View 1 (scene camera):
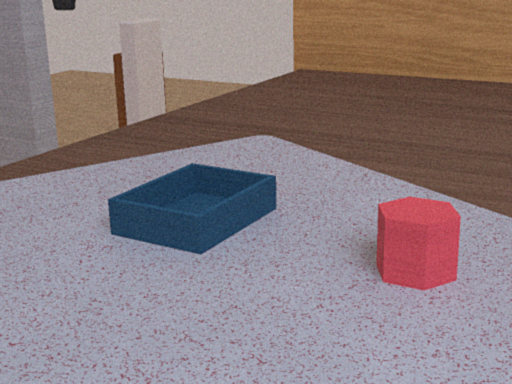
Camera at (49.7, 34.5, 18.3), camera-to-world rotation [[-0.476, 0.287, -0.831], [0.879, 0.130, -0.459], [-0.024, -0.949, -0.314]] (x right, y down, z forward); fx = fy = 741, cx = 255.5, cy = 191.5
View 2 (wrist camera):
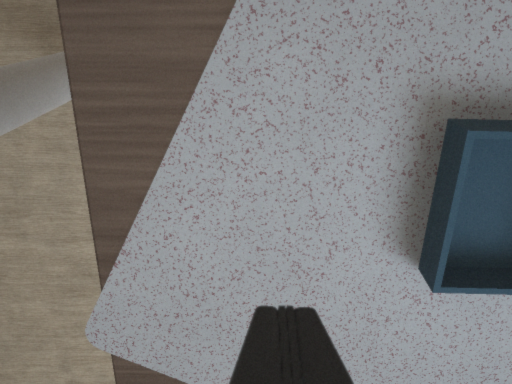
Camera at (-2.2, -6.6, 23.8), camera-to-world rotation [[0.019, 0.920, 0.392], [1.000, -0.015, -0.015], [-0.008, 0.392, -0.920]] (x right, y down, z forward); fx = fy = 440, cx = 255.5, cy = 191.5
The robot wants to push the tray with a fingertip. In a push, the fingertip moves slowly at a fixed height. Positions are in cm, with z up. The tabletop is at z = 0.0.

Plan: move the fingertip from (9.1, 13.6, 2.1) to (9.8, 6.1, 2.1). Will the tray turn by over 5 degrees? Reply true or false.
true
